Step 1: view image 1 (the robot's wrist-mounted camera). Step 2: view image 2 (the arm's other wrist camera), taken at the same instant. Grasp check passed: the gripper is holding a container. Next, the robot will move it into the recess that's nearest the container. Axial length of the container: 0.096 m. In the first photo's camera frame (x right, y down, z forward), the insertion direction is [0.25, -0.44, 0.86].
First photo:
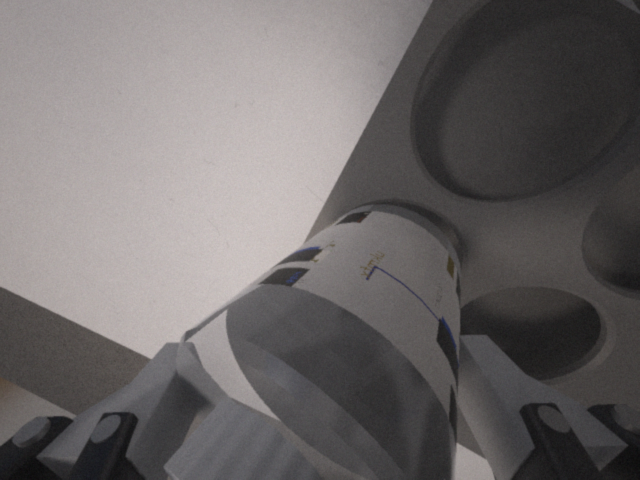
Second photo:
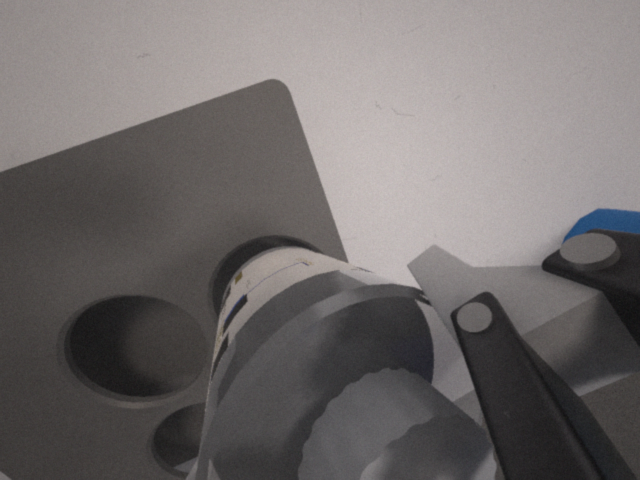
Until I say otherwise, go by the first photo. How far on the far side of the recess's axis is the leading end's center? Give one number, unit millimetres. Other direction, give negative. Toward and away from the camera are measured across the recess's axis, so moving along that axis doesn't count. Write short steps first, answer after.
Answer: The first photo: leading end at (383, 267), recess at (388, 266)
The second photo: leading end at (286, 306), recess at (277, 298)
Let g be the gap along the axis, d the offset away from the first photo's camera, and s the offset to the right in the first photo
s ≈ -2.5 mm
In the first photo it looks 0.5 mm out along the axis: 0.54 g + 0.84 d + 0.02 s = 0.5
In the second photo it looks 4.4 mm out along the axis: 0.49 g - 0.48 d + 0.73 s = 4.4
Solving: g = 8.2 mm, d = -4.6 mm
Answer: -4.6

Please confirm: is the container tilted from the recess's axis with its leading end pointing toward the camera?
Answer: no

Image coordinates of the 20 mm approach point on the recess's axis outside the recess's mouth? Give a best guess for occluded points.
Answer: (389, 290)

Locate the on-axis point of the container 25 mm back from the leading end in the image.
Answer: (366, 297)

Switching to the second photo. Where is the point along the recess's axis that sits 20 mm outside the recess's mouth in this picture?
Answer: (276, 318)

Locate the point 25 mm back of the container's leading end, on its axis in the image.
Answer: (298, 325)

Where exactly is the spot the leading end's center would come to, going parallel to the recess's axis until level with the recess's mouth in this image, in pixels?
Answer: (286, 298)

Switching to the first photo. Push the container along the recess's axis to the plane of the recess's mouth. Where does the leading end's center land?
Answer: (383, 259)
